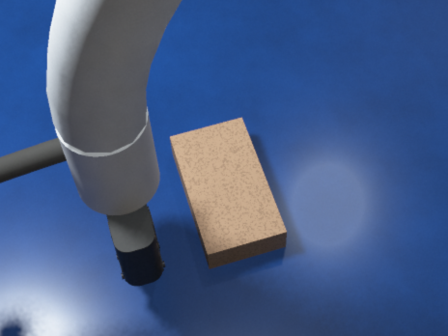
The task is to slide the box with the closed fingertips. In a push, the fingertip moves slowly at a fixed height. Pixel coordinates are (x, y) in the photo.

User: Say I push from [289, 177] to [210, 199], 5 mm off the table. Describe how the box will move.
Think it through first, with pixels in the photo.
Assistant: In the photo, it goes mostly left.
The center of mass is at [226, 190].
The push's line passes through the center of mass.
Pushing left, through the center of mass, slides it with almost no turn.
Answer: It slides along with almost no turn.
